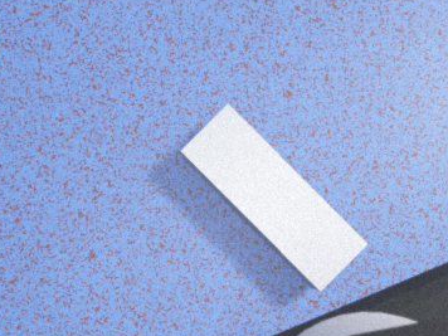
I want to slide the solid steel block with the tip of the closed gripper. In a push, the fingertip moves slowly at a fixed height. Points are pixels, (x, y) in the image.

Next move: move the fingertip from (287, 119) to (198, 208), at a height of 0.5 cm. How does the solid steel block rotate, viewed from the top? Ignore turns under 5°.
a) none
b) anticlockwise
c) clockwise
b
